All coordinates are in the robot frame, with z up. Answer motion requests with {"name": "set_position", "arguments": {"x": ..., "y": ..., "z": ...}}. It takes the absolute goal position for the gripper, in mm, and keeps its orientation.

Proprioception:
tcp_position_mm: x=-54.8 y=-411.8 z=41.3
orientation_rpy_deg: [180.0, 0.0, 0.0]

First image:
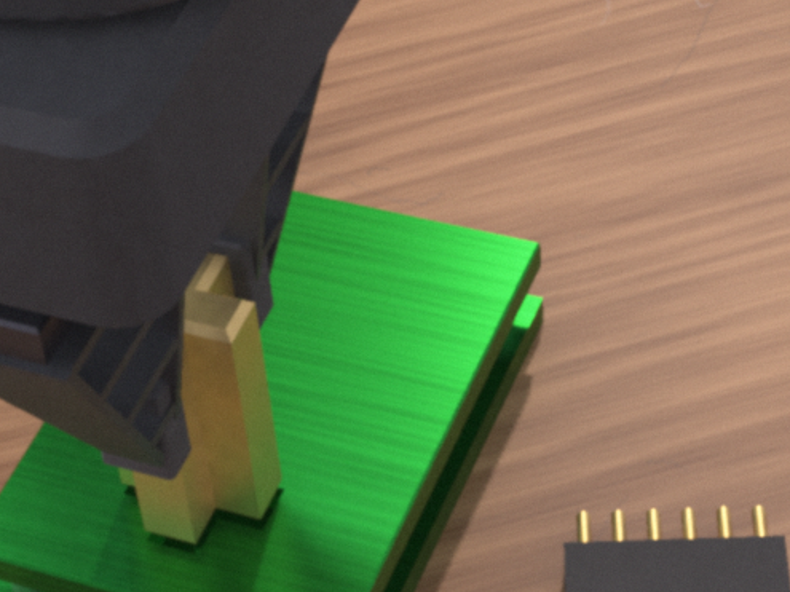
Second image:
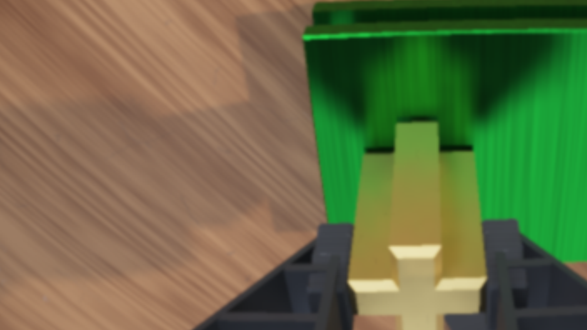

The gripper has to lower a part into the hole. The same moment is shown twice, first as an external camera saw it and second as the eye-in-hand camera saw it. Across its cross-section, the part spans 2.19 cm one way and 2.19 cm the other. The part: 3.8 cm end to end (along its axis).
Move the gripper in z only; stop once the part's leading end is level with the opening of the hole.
{"name": "set_position", "arguments": {"x": -54.8, "y": -411.8, "z": 40.1}}
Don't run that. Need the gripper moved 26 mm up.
{"name": "set_position", "arguments": {"x": -54.8, "y": -411.8, "z": 67.3}}
